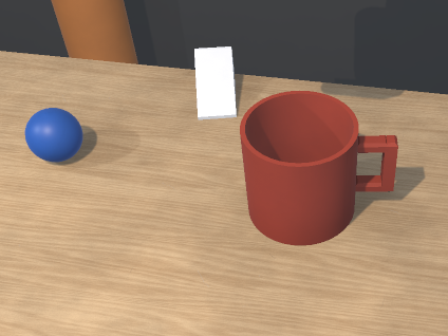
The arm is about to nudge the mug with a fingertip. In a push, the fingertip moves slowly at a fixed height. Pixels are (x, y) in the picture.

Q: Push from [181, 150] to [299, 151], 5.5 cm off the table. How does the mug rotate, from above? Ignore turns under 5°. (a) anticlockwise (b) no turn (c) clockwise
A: b
